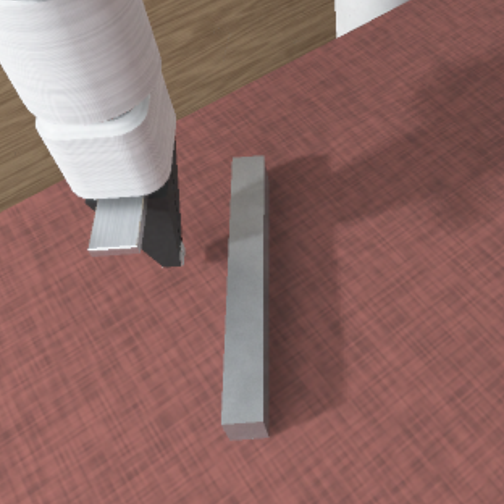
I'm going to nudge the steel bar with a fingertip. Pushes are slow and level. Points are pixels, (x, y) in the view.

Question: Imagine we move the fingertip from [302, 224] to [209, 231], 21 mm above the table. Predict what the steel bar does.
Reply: It slides, and turns counterclockwise by about 25° (seen from above).
